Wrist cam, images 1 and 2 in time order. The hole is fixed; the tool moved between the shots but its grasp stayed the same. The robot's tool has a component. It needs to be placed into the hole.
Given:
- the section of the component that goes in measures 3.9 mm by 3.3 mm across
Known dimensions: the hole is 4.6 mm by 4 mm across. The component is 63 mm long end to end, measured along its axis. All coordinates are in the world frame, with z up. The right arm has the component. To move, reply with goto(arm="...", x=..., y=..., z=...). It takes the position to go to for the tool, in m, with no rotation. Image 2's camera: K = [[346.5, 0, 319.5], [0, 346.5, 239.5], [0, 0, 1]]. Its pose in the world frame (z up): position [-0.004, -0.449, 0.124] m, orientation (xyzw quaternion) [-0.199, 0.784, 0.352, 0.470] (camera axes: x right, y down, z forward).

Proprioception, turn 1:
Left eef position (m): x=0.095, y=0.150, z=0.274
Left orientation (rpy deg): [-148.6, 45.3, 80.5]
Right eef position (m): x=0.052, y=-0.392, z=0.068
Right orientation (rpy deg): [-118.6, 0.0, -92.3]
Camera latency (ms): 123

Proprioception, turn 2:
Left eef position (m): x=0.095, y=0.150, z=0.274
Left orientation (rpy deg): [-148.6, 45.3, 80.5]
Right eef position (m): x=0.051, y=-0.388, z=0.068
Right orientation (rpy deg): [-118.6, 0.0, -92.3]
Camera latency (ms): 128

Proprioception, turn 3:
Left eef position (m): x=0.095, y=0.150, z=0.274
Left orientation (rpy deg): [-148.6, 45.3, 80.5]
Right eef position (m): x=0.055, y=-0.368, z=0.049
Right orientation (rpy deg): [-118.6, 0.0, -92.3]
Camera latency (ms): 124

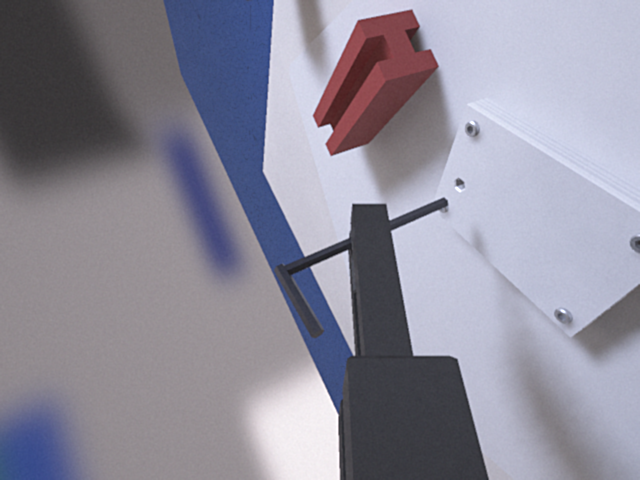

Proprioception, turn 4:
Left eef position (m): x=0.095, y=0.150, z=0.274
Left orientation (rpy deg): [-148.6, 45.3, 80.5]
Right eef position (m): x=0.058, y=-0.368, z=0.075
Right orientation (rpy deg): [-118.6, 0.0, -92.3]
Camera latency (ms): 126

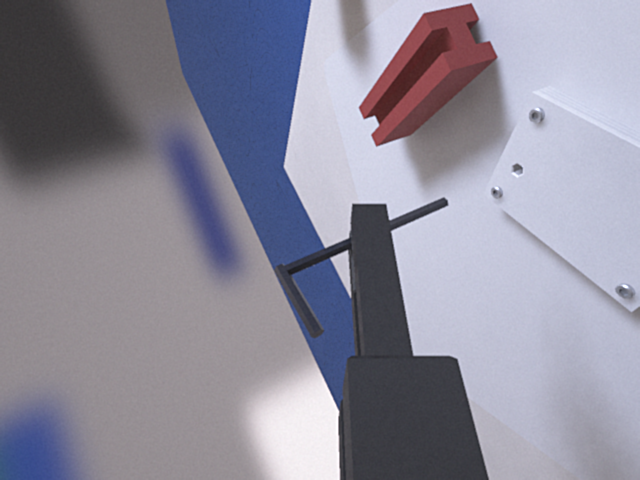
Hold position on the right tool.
goto(arm="right", x=0.058, y=-0.368, z=0.075)
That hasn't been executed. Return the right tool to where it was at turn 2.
goto(arm="right", x=0.051, y=-0.388, z=0.068)
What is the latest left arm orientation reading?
[-148.6, 45.3, 80.5]
